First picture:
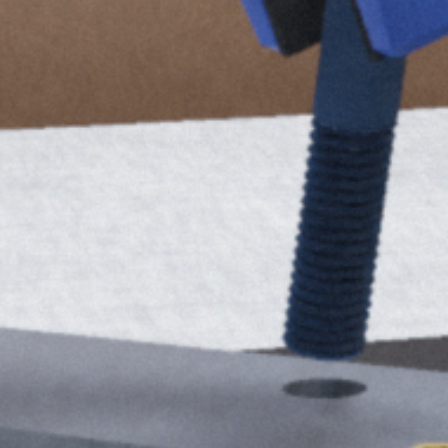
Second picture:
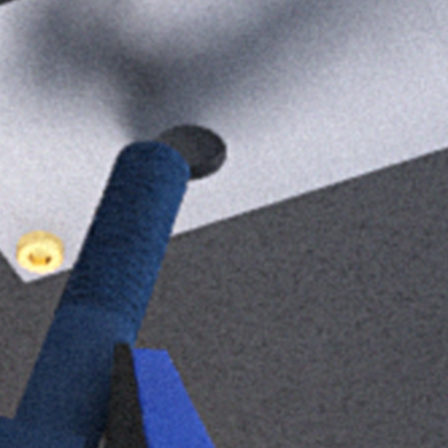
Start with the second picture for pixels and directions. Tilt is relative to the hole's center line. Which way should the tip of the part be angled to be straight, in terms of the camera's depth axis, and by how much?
Toward the camera, 1.6°
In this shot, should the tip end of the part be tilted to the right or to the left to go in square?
It should be tilted to the left.
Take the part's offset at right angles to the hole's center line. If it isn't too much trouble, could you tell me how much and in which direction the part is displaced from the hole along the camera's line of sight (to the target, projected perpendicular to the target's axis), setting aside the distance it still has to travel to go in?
3.8 mm toward the camera
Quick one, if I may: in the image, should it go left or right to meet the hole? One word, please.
right
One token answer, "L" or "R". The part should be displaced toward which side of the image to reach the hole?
R
